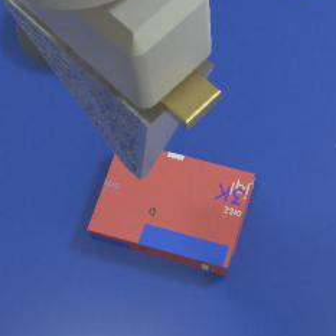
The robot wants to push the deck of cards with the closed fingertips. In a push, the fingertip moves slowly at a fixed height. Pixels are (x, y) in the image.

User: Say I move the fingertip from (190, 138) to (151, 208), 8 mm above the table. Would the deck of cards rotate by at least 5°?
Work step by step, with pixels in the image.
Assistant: In the image, it goes mostly down.
The center of mass is at (172, 206).
The push's line passes left of the center of mass.
Pushing down, left of the center of mass, turns it counterclockwise.
Answer: Yes
